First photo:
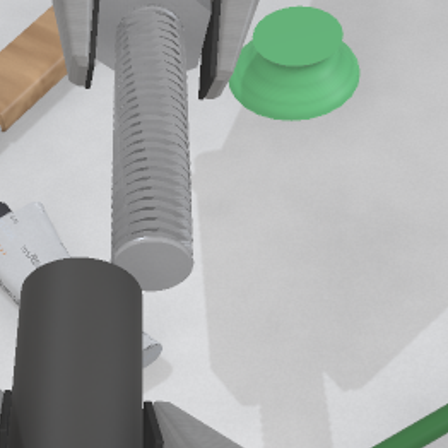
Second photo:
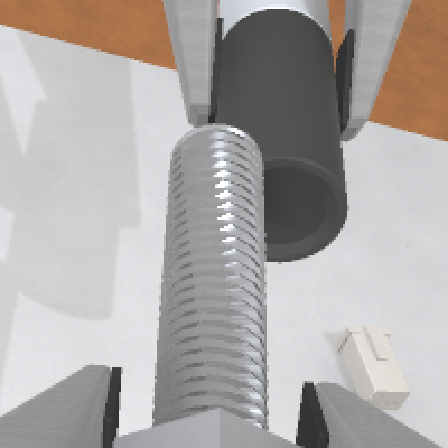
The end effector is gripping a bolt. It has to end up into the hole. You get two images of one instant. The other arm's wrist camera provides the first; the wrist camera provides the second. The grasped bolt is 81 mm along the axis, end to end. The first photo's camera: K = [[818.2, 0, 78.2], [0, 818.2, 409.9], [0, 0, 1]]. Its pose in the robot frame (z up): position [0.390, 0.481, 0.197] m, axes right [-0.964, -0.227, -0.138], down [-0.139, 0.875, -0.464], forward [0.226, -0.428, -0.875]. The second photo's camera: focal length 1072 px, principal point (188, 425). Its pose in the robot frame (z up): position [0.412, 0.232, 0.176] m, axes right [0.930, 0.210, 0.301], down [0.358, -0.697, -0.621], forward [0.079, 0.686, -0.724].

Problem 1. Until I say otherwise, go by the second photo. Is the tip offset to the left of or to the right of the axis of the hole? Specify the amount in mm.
Left, 10.9 mm
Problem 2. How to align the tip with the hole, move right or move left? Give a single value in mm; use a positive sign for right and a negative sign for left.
10.9
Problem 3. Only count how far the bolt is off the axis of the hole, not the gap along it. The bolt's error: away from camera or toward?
Toward the camera.
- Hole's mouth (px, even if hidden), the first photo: (81, 295)
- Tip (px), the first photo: (152, 267)
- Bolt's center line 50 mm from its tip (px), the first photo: (150, 86)
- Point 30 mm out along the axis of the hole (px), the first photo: (86, 183)
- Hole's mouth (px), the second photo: (280, 213)
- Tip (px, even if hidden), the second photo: (216, 161)
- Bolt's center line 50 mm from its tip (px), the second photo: (211, 380)
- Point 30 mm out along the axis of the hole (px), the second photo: (284, 334)
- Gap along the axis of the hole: 0.1 mm
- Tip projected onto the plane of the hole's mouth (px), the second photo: (216, 160)
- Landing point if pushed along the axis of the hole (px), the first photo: (152, 268)
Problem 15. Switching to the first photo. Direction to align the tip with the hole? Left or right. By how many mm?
Left, 13.4 mm
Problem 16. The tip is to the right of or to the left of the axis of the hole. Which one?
Right
